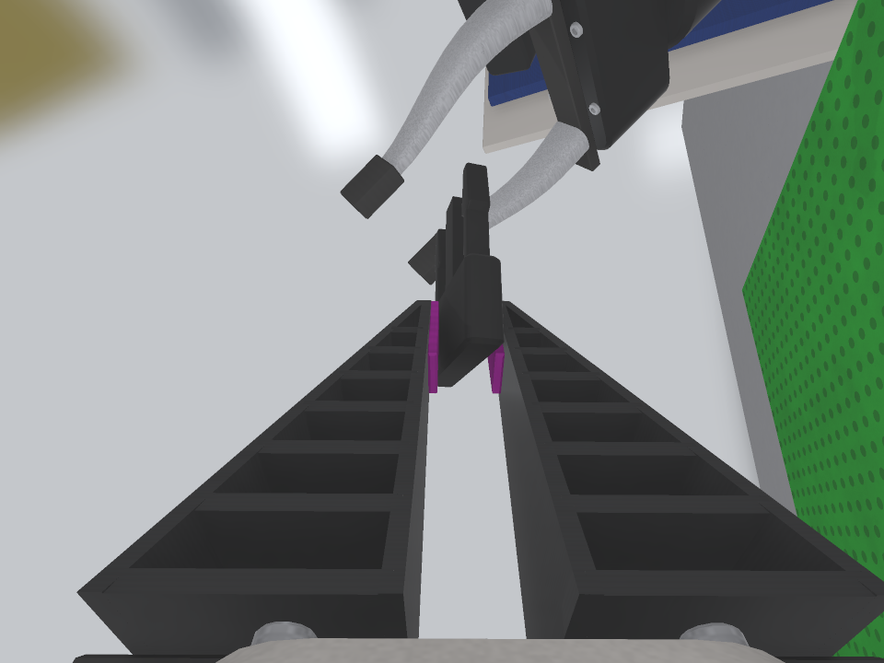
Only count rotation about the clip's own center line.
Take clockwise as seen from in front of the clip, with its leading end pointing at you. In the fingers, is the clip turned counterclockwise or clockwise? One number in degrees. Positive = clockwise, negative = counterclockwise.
-14
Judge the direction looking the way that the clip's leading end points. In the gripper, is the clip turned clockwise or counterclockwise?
Clockwise
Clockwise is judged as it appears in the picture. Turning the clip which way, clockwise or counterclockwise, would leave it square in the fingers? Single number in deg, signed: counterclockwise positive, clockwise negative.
14
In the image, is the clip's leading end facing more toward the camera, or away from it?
Away
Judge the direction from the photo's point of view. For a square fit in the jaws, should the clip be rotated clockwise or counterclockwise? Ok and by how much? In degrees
Counterclockwise, 14 degrees
